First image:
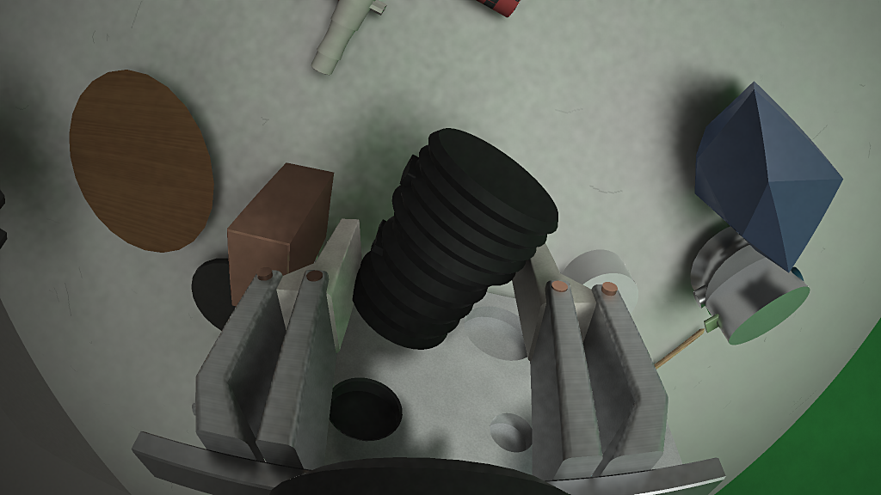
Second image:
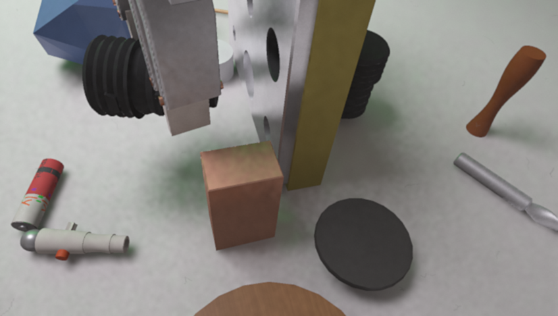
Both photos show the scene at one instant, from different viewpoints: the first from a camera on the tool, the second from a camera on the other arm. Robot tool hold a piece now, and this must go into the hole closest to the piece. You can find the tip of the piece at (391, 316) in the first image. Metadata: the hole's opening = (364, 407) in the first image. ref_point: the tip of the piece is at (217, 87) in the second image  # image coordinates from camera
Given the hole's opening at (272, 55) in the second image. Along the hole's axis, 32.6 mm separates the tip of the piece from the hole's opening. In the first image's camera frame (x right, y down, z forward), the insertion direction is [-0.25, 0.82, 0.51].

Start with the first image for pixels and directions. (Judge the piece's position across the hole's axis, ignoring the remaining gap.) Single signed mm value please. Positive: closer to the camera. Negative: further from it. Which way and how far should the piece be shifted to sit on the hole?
20.9
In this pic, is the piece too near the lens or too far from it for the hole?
Too far
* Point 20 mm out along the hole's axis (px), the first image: (372, 377)
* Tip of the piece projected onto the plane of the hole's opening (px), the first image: (377, 370)
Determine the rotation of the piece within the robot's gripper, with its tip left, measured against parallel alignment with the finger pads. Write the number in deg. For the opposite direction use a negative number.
30
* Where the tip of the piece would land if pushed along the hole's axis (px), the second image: (269, 81)
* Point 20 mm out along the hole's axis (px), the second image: (238, 58)
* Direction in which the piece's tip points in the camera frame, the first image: [-0.51, 0.71, 0.49]
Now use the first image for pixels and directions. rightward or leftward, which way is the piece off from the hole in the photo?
rightward
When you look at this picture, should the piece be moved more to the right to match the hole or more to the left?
left
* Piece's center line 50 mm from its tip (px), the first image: (465, 218)
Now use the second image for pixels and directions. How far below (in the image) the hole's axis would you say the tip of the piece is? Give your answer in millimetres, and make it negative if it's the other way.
14.9
